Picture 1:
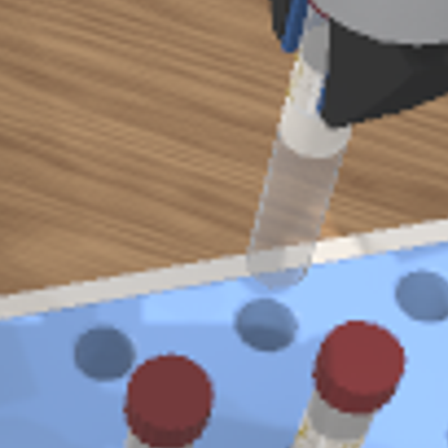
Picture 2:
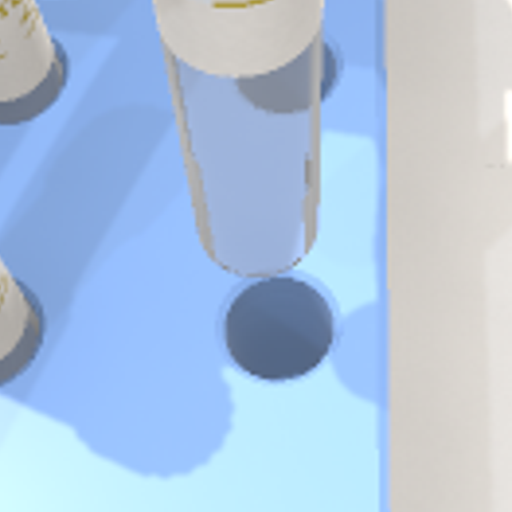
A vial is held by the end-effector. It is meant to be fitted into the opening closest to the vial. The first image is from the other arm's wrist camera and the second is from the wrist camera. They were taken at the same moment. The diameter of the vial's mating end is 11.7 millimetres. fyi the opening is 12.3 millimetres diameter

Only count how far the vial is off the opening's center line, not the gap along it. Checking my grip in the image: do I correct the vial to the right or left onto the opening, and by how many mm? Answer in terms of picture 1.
Right, 2 mm
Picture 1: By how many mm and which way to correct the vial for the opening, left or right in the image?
2 mm right
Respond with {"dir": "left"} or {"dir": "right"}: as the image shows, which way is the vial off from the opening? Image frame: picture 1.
{"dir": "left"}
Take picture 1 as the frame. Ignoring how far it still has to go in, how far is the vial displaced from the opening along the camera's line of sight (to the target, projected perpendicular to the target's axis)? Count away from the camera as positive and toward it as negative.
-1 mm
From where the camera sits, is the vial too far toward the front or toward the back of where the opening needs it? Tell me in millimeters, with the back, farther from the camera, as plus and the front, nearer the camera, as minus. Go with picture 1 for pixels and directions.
-1 mm
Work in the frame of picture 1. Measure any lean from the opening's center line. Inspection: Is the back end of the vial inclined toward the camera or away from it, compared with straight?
The back end is inclined 3° away from the camera.
